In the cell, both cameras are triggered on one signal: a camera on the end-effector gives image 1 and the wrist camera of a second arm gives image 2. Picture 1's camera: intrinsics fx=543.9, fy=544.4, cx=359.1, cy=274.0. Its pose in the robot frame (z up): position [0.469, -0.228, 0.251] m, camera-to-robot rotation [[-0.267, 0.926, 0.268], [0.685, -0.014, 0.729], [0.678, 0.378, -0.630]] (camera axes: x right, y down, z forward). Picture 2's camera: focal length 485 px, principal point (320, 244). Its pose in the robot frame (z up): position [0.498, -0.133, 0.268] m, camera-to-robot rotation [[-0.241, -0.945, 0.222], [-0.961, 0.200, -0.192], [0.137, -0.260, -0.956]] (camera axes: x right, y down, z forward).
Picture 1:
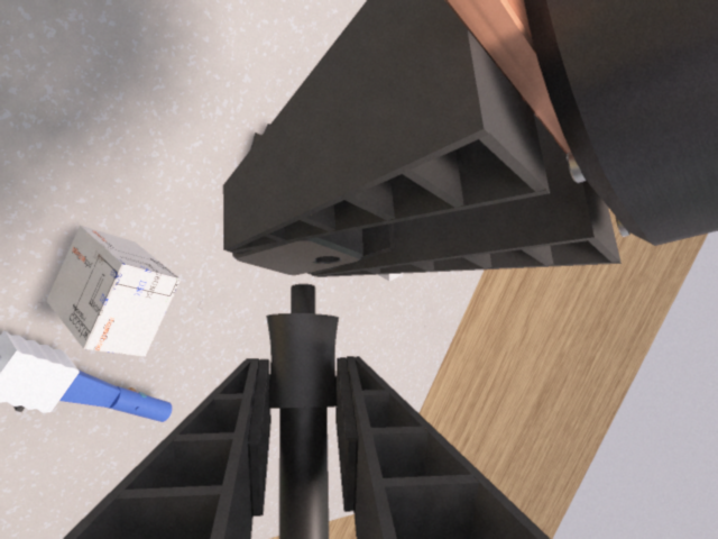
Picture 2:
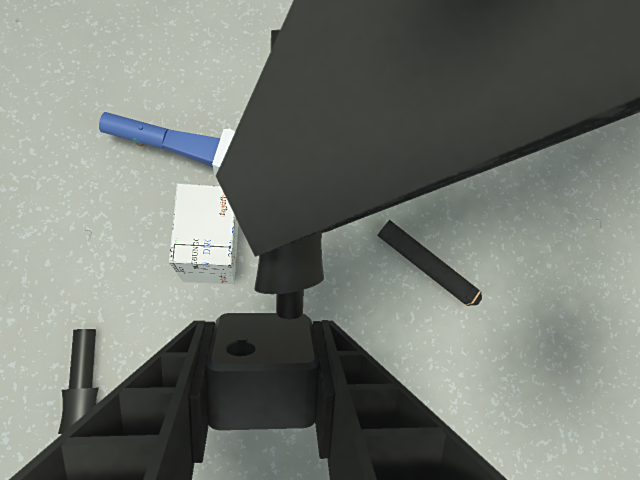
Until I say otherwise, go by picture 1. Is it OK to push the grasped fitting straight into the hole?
Not yet. Twist the grasped fitting 34 deg clockwise, as seen from its rear end. Shift the grasped fitting 6.1 mm right and 8.6 mm away from the camera. Then push it straight in.
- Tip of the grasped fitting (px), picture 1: (303, 286)
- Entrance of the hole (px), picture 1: (327, 259)
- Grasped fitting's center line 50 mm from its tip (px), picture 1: (304, 515)
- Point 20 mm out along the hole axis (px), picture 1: (329, 337)
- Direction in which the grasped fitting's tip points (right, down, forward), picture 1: [-0.03, -0.97, 0.26]
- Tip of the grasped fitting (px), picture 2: (289, 313)
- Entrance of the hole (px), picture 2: (241, 348)
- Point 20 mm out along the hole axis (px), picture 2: (241, 264)
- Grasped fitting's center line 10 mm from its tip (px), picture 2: (290, 271)
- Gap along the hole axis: 9.0 mm
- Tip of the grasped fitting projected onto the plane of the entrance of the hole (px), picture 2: (288, 349)
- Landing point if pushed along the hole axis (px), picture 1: (302, 249)
